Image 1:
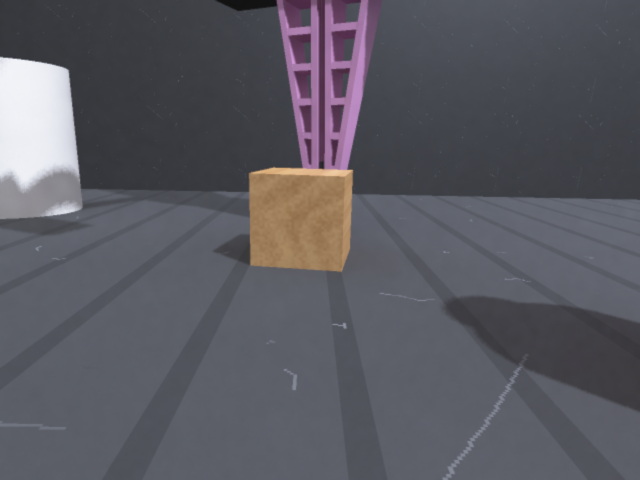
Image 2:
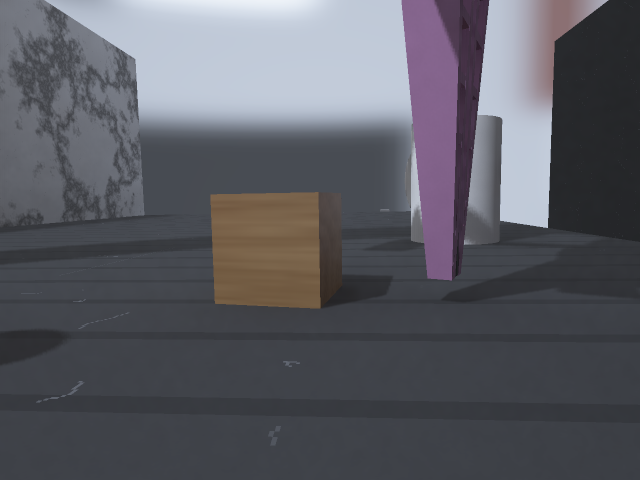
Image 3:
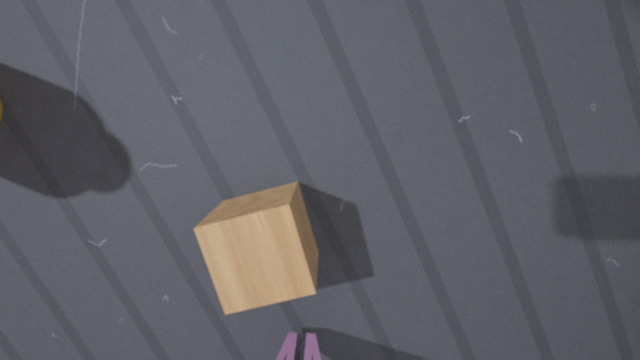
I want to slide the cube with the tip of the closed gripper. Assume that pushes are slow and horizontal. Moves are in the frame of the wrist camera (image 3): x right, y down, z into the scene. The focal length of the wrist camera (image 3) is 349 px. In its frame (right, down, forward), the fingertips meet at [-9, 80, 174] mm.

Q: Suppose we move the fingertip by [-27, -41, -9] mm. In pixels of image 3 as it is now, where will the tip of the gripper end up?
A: [243, 260]

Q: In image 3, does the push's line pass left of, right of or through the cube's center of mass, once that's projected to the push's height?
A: Left of it

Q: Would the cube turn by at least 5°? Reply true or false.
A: true

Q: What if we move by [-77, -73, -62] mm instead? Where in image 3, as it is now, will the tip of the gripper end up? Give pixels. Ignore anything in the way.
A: [49, 199]

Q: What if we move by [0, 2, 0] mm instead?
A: [301, 344]

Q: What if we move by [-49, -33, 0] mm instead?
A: [204, 273]
